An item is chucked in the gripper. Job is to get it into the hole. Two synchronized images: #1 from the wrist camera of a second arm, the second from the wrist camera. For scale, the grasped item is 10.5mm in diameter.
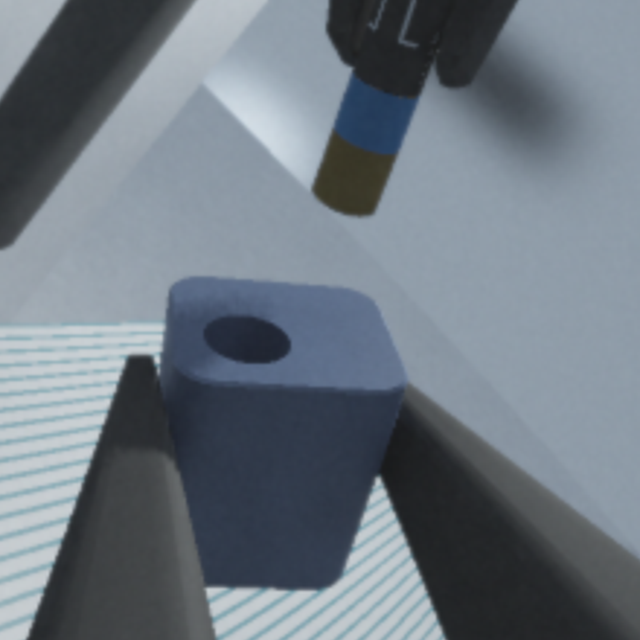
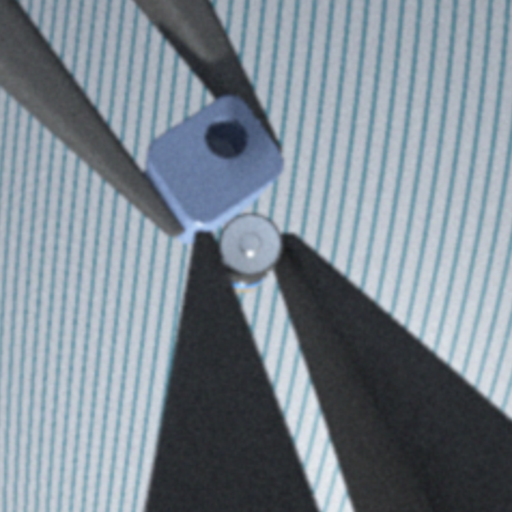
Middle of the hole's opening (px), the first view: (247, 338)
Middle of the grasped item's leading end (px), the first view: (343, 200)
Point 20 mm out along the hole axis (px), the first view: (274, 190)
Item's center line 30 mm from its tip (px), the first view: (409, 16)
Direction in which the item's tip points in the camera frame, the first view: [-0.21, 0.84, 0.49]
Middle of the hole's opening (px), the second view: (226, 137)
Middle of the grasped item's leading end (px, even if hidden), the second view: (244, 268)
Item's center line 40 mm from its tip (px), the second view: (249, 247)
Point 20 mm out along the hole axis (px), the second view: (239, 111)
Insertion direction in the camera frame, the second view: [-0.03, 0.29, 0.96]
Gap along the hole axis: 7.3 mm
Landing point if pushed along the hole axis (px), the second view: (239, 271)
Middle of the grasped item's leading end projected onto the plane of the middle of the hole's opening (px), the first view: (334, 243)
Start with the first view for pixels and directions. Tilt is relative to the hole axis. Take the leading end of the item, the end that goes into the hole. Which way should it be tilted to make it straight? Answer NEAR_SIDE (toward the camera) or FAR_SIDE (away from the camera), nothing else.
NEAR_SIDE
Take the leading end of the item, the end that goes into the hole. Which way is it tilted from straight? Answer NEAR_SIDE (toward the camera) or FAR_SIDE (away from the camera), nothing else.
FAR_SIDE
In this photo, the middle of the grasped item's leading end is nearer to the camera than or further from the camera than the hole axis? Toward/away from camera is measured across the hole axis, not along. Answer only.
Further
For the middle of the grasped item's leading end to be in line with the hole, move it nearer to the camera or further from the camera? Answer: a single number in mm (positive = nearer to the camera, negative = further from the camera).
+32.1
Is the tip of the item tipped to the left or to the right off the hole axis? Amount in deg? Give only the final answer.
Left, 8 degrees
